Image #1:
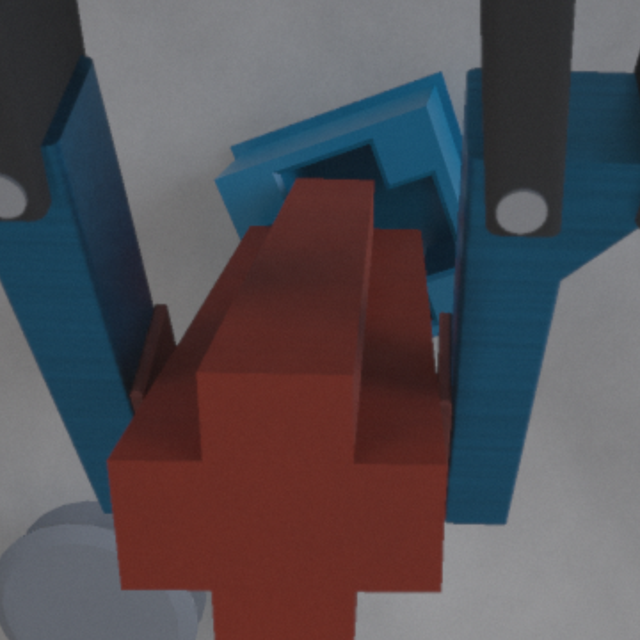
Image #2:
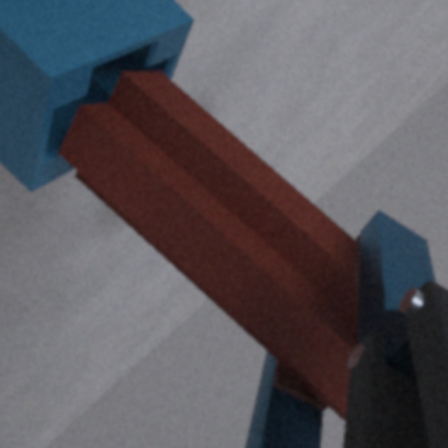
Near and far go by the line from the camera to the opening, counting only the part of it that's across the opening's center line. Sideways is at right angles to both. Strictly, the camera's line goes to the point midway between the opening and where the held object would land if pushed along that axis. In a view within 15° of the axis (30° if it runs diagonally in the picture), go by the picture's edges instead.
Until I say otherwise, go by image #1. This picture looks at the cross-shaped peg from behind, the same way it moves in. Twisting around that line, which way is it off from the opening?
Clockwise.
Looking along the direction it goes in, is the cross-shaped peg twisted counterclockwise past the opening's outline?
No.
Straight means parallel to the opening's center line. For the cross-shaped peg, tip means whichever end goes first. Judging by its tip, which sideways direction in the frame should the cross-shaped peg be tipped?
Right
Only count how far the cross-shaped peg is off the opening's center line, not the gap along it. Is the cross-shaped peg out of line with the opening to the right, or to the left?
left
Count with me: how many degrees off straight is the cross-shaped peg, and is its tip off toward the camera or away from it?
7 degrees, away from the camera.
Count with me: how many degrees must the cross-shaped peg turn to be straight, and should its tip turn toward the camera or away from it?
7 degrees, toward the camera.
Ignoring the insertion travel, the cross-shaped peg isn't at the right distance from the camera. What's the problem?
It's too far from the camera.
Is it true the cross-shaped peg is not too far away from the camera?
No
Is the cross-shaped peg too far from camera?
Yes
